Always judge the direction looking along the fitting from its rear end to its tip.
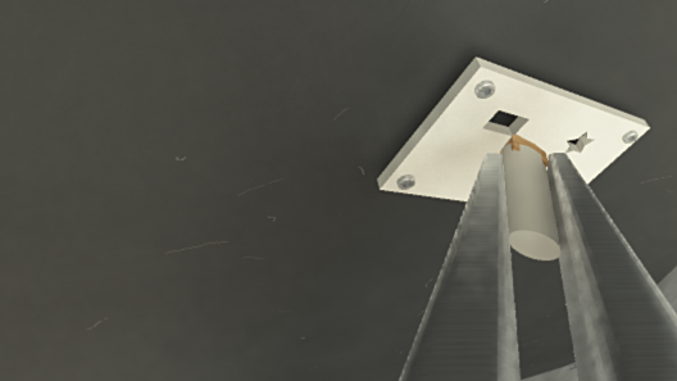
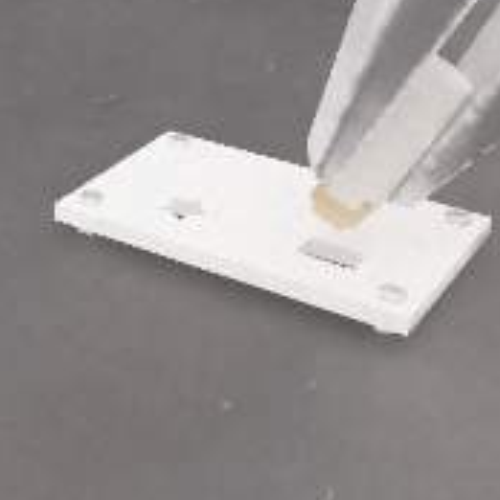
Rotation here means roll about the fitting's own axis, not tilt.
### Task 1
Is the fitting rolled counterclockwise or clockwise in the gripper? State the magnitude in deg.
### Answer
Clockwise, 32°
